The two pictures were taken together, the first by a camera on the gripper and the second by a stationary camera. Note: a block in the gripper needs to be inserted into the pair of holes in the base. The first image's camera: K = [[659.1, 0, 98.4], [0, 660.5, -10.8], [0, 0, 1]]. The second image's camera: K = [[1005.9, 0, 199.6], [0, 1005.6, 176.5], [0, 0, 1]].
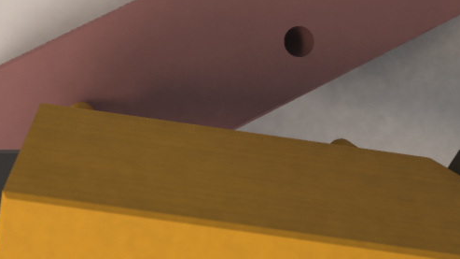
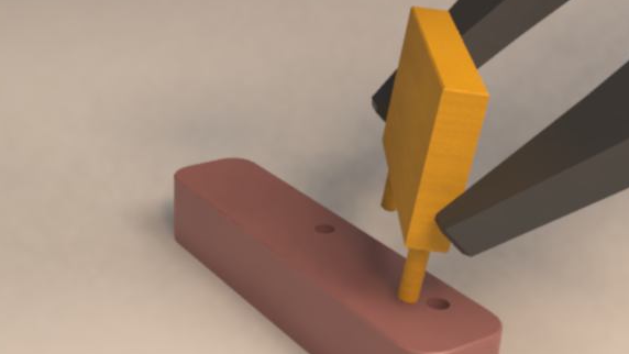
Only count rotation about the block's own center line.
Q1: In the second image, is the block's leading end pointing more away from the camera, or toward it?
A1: away
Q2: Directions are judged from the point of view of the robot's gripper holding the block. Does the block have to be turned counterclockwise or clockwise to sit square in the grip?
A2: counterclockwise
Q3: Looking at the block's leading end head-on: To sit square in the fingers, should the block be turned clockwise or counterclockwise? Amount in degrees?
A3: clockwise, 8°
